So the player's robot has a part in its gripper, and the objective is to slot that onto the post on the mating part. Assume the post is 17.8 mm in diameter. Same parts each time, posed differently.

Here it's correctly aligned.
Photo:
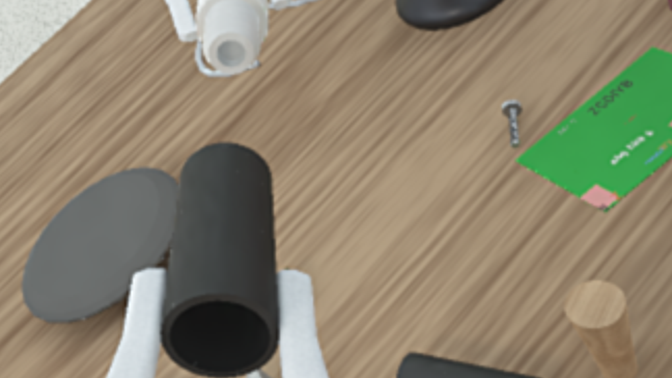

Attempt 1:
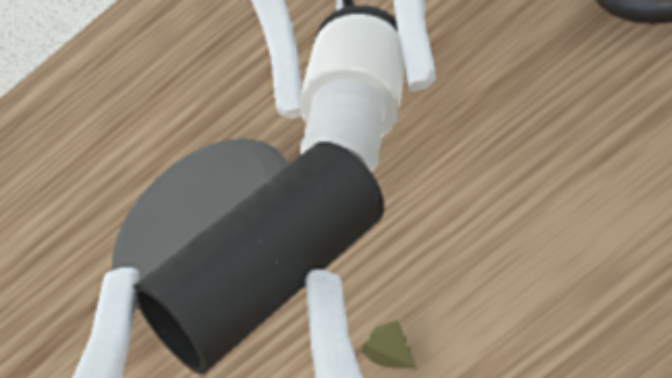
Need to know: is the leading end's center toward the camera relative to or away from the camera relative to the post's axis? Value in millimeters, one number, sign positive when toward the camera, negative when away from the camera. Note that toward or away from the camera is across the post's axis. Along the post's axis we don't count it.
+3.4
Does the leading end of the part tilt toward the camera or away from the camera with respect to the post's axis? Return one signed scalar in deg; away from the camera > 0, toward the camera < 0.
-9
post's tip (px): [336, 169]
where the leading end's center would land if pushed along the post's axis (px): [350, 160]
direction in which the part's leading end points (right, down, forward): [0.73, -0.56, 0.38]

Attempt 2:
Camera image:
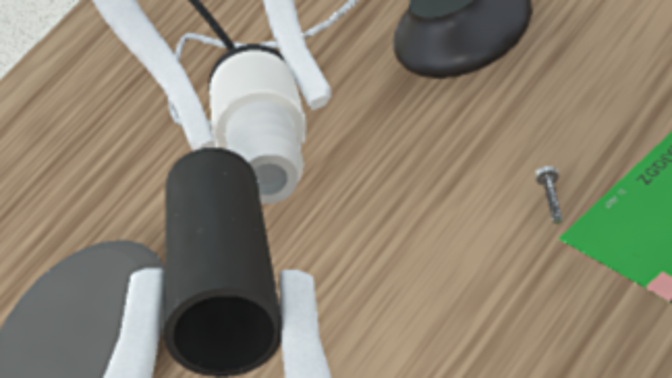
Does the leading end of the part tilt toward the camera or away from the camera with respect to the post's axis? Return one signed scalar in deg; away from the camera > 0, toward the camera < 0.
+2
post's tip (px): [268, 179]
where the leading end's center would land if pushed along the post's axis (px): [211, 185]
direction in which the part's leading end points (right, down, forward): [-0.05, -0.54, 0.84]

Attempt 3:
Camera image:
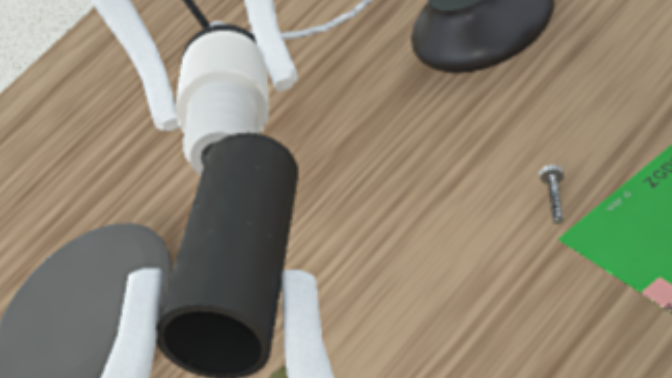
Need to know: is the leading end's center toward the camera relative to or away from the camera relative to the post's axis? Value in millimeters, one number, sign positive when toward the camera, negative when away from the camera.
-0.1
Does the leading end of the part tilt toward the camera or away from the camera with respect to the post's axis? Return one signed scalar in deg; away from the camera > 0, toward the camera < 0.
-7
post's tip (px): [219, 157]
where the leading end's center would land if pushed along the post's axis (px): [251, 158]
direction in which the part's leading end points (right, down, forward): [0.18, -0.66, 0.73]

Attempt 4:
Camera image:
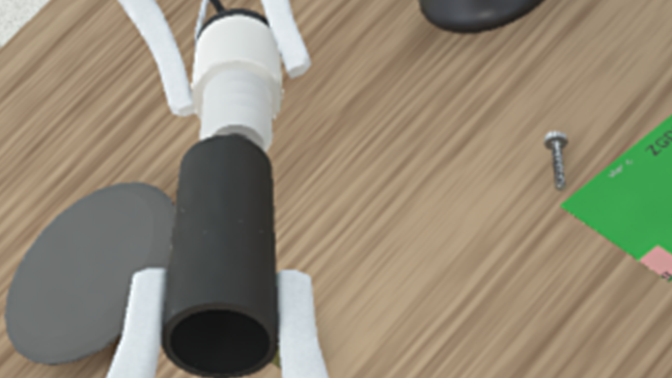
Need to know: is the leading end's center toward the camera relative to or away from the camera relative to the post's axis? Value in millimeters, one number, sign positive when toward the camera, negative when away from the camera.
+0.9
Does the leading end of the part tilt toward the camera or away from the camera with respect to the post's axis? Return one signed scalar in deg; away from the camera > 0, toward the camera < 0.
0
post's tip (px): [235, 148]
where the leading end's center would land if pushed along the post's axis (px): [226, 145]
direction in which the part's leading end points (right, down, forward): [0.03, -0.64, 0.77]

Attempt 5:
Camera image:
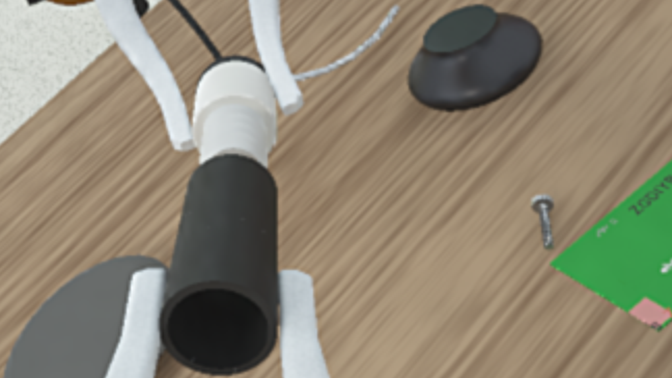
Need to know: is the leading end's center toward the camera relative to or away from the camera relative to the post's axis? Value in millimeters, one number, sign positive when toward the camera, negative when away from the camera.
+4.1
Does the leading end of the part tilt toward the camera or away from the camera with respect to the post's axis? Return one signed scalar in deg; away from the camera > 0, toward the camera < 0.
+2
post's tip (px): [233, 171]
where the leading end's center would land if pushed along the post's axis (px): [233, 157]
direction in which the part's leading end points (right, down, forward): [0.07, -0.49, 0.87]

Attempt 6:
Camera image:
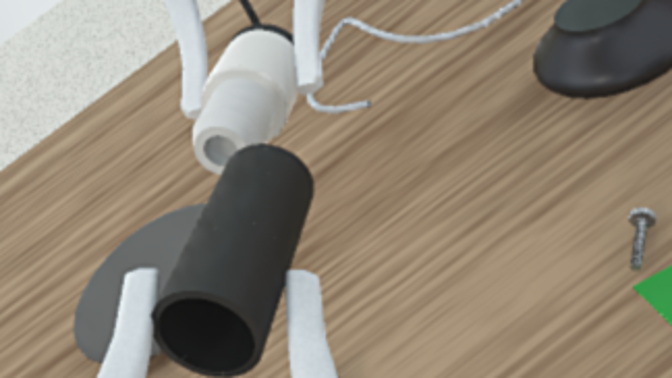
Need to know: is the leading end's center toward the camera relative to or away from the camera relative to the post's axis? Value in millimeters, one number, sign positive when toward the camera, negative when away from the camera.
+5.0
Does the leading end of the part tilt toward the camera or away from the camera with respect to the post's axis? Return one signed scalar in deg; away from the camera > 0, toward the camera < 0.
0
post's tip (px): [220, 151]
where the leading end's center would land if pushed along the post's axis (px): [278, 159]
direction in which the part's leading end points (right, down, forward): [0.28, -0.57, 0.78]

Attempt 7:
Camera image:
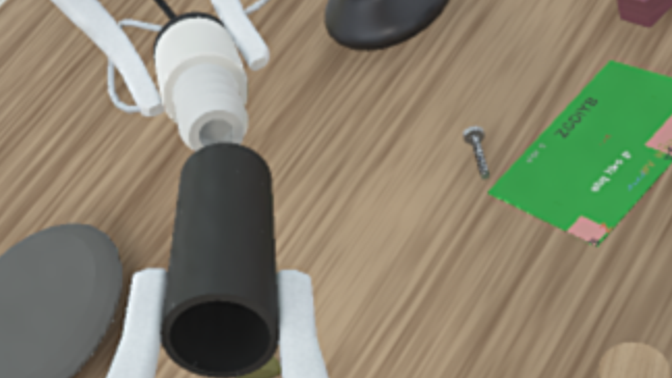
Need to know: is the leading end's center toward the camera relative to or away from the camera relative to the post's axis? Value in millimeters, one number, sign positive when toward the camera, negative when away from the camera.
-2.1
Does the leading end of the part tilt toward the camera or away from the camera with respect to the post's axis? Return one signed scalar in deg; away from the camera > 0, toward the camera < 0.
+2
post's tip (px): [216, 134]
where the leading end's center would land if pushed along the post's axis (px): [215, 142]
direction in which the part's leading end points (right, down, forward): [0.03, -0.58, 0.81]
